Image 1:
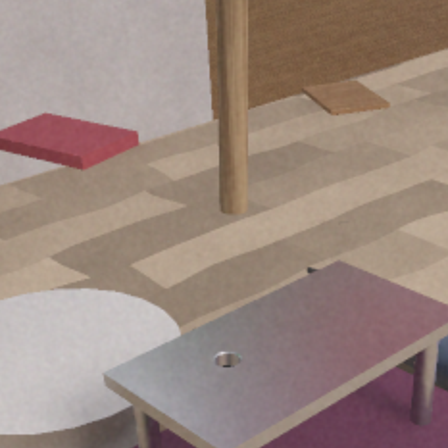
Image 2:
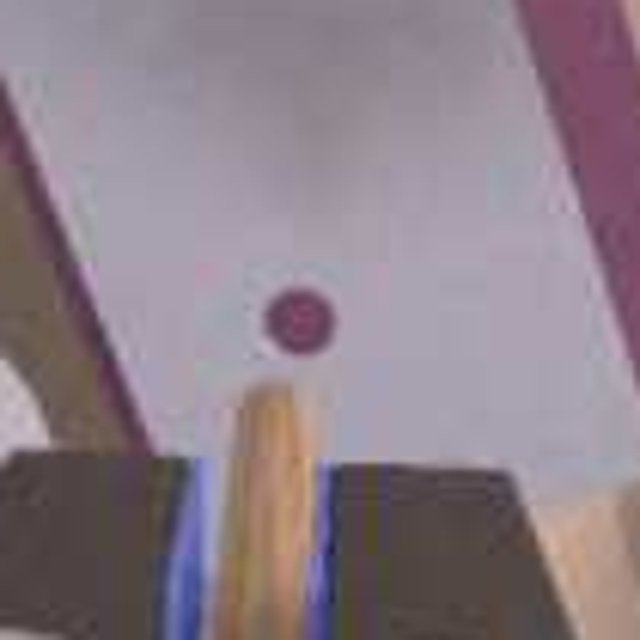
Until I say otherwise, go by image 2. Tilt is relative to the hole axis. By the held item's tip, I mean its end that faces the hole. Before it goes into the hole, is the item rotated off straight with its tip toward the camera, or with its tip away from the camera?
It's rotated with its tip away from the camera.
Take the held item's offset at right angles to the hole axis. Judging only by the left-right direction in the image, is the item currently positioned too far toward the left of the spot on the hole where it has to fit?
Yes
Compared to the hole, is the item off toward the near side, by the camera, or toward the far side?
Toward the near side, 3.3 mm.
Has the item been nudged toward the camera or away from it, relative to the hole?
Toward it
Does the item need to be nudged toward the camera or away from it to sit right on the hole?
Away from it
